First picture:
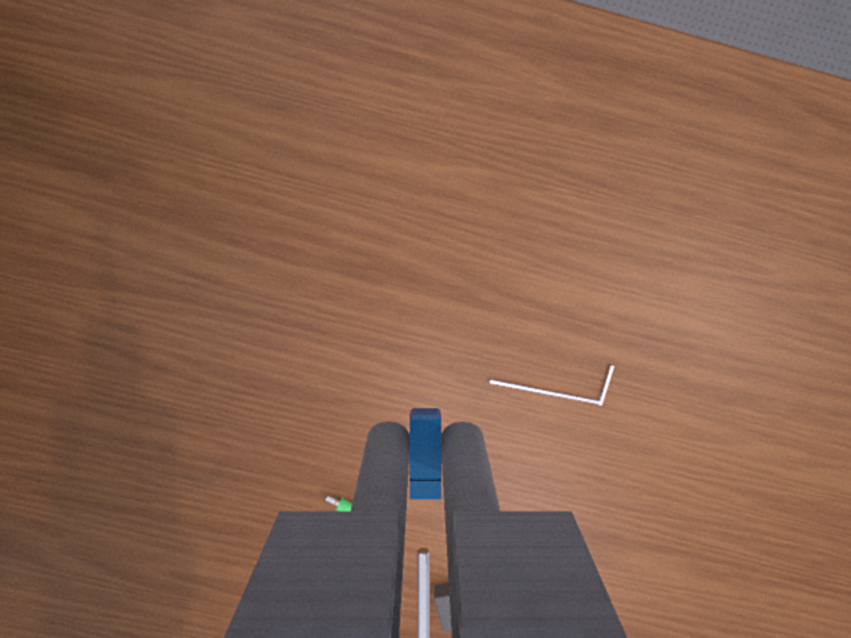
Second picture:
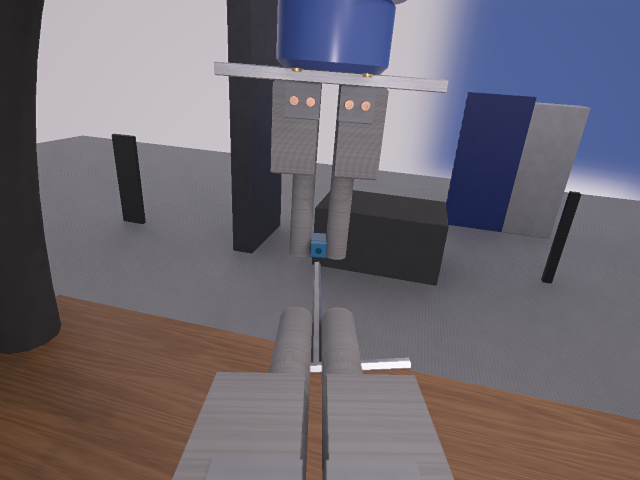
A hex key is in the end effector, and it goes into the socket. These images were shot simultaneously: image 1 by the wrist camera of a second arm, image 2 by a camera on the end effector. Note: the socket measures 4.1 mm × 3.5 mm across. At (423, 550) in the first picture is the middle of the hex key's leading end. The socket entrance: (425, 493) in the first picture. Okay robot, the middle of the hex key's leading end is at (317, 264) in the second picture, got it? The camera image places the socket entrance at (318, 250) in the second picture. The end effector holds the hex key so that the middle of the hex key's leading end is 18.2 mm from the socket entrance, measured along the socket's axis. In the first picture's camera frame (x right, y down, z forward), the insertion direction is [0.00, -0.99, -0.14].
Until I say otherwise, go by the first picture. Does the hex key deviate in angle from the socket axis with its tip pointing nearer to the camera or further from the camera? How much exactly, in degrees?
3° nearer
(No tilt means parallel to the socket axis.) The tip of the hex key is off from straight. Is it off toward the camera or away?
toward
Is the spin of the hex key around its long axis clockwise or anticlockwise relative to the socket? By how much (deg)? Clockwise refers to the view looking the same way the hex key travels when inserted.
Unclear from this view: probably between 18° clockwise and 19° anticlockwise. I'd look again from closer, or from another side.
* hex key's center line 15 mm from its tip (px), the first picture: (423, 596)
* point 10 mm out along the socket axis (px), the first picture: (425, 526)
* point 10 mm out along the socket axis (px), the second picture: (318, 256)
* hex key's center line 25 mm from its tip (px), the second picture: (316, 285)
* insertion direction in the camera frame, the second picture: [-0.01, -0.28, 0.96]
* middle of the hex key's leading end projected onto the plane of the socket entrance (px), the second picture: (317, 253)
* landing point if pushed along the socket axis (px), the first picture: (423, 490)
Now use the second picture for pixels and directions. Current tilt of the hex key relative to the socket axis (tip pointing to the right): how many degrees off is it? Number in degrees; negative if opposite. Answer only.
0
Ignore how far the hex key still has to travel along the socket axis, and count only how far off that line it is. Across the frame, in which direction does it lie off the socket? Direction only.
left
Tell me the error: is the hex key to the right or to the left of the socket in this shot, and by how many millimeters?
To the left, 0.7 millimeters
